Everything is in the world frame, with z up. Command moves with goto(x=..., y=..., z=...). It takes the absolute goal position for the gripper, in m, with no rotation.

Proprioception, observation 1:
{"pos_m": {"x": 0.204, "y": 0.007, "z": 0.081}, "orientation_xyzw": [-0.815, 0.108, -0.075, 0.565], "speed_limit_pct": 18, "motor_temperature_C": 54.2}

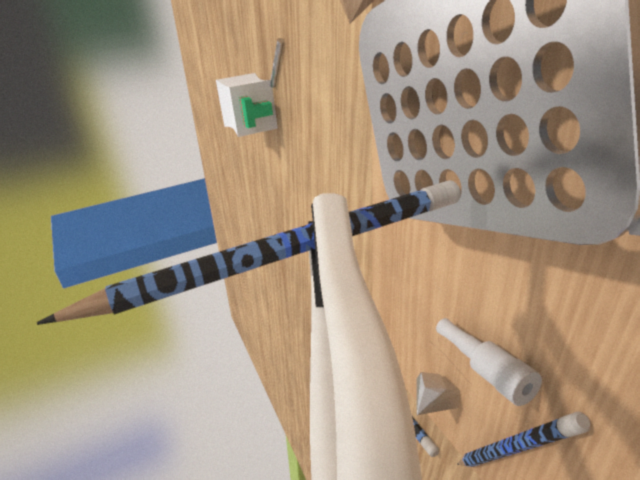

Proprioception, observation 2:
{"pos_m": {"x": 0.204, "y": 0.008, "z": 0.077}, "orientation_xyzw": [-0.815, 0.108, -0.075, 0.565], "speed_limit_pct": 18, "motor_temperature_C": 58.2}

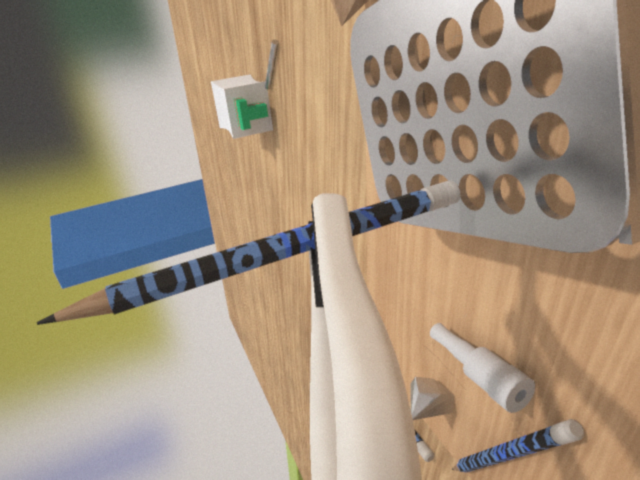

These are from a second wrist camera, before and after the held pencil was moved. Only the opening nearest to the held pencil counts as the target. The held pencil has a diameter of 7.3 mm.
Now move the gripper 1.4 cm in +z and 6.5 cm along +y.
goto(x=0.204, y=0.073, z=0.091)
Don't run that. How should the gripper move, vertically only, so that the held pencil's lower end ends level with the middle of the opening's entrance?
goto(x=0.204, y=0.008, z=0.072)
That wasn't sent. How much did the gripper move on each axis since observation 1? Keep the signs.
{"x": 0.000, "y": 0.001, "z": -0.004}
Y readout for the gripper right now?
0.008
